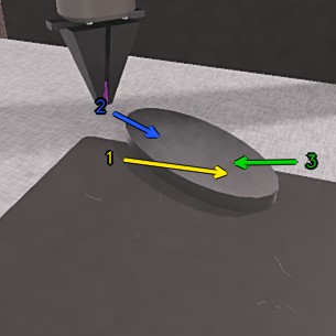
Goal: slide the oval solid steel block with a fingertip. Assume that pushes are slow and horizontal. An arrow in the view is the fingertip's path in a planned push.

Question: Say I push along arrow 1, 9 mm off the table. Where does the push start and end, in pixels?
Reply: From (125, 159) to (224, 173)

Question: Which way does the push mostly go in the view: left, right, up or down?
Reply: right

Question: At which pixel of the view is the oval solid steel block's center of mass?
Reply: (190, 150)

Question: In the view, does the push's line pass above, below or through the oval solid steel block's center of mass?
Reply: Below it

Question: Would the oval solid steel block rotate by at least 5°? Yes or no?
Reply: Yes
